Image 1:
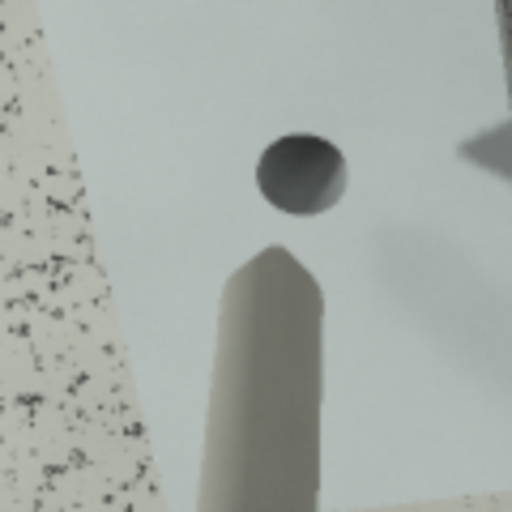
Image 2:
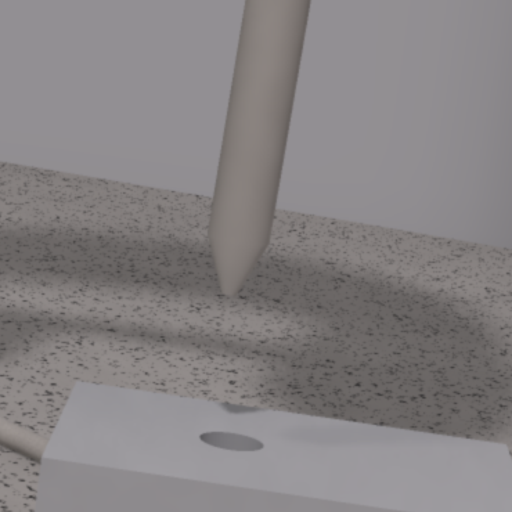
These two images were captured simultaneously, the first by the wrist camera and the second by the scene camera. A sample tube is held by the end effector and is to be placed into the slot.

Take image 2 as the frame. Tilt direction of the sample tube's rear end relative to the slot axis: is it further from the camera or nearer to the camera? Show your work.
If it were straight, the sample tube would be seen about 79° from end-on
It's seen about 80° from end-on
Its rear end leans 80 - 79 = 1° further from the camera, so its tip points nearer to the camera
Answer: further

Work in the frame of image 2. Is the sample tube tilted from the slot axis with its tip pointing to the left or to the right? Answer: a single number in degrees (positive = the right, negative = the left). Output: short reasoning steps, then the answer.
Tip at [229, 293]
30 mm back along its center line: [257, 122]
If it were straight, that would be at [254, 123]
The difference has a component of 3.5 px to the right
At about 5.85 px/mm, that's 3.5 / 5.85 = 0.6 mm
Its rear end leans asin(0.6 / 30) = 1° that way, so its tip points to the left
Answer: -1
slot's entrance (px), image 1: [302, 175]
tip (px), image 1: [275, 254]
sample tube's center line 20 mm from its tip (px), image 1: [268, 357]
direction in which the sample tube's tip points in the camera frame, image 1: [-0.03, -0.42, 0.91]
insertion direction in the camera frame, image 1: [0.00, -0.41, 0.91]
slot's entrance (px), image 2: [231, 441]
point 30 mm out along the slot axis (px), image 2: [256, 277]
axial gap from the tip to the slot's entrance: 26.6 mm
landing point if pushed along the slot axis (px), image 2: [207, 439]
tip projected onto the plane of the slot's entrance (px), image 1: [290, 146]
